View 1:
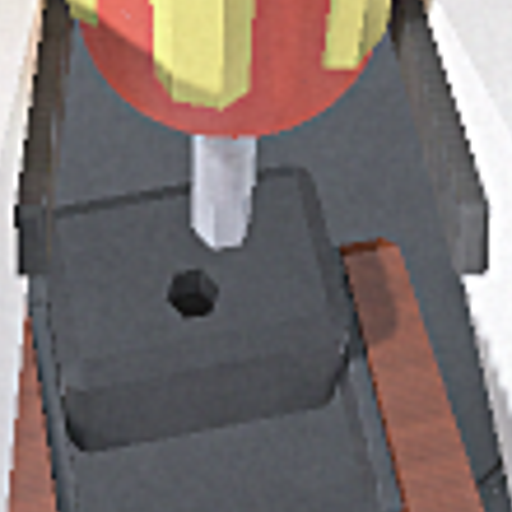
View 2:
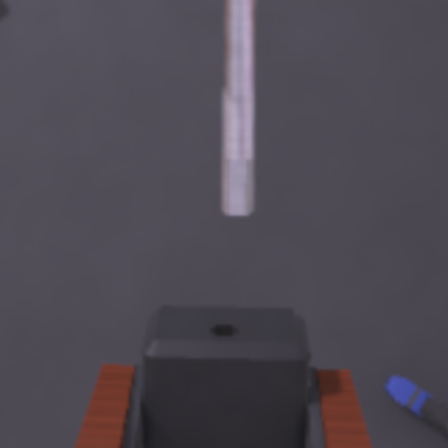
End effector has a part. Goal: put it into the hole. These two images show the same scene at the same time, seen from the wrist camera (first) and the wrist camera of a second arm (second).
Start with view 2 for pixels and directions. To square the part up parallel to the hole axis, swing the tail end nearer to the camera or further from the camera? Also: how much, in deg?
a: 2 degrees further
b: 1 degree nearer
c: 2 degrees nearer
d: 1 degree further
a
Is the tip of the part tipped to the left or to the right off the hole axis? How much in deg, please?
right, 1 degree
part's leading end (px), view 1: (221, 224)
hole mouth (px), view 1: (192, 293)
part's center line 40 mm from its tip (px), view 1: (228, 8)
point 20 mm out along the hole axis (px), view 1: (194, 210)
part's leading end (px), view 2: (237, 212)
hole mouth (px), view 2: (224, 330)
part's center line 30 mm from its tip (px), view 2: (239, 34)
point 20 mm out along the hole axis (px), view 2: (226, 225)
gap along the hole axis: 23 mm
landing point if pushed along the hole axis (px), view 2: (234, 338)
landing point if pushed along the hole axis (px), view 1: (217, 321)
